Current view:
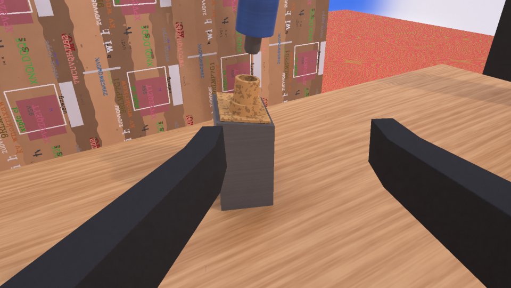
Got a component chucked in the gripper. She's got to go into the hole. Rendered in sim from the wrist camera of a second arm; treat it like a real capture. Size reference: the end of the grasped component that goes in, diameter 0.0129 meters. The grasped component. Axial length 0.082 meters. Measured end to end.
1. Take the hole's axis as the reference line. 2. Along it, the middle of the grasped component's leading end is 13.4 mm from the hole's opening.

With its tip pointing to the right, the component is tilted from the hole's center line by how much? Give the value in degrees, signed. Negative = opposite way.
-1

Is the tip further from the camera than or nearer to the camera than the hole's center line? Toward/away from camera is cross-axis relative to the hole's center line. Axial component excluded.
Further

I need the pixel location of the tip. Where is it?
(251,52)

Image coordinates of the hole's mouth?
(247,78)

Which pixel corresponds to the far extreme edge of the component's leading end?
(251,49)

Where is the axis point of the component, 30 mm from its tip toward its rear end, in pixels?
(256,13)

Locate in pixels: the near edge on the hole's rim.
(247,80)

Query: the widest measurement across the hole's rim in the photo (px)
19 px

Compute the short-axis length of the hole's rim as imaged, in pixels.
6 px

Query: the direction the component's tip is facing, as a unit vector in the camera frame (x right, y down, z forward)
[-0.15, 0.81, 0.57]

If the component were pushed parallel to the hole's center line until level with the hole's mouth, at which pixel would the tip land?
(249,68)
